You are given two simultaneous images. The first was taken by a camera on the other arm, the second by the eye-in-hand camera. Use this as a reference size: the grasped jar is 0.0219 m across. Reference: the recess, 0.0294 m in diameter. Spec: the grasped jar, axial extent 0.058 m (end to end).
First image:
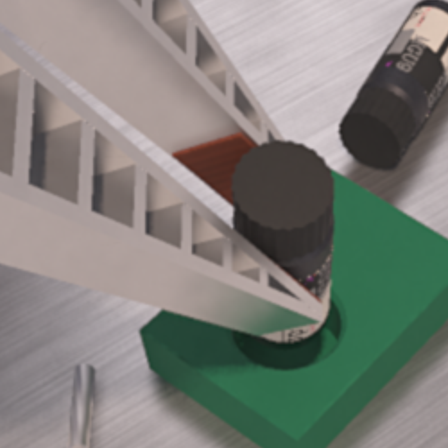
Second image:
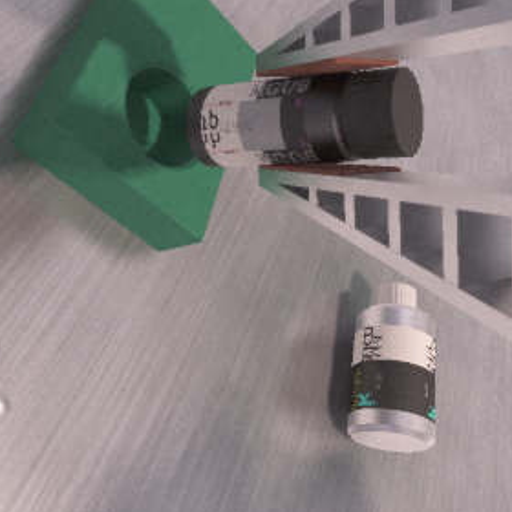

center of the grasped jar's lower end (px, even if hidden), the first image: [284, 313]
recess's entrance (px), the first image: [285, 320]
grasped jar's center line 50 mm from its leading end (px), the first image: [283, 205]
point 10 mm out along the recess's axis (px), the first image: [283, 296]
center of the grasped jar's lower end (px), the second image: [206, 127]
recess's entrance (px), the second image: [169, 115]
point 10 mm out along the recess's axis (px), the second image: [194, 105]
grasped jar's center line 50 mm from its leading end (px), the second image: [375, 114]
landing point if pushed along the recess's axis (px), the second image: [175, 138]
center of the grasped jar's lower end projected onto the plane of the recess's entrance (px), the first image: [287, 341]
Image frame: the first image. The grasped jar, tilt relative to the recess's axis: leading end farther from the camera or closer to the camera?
farther
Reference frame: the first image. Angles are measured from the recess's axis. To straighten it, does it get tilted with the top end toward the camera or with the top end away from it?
Top away
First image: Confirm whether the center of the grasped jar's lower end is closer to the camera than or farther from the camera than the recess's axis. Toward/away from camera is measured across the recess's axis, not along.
closer
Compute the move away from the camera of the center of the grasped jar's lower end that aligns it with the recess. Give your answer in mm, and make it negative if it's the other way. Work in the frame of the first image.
6.9
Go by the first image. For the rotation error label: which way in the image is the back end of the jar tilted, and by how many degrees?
Right, 2.0°
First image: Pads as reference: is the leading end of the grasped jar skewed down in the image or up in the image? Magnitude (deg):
down, 2.3 degrees
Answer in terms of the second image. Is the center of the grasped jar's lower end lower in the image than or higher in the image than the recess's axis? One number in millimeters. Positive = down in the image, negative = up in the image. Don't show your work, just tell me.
6.7
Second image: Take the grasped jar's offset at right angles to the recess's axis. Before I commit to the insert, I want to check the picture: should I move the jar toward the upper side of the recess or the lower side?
Move it toward the upper side in the picture.
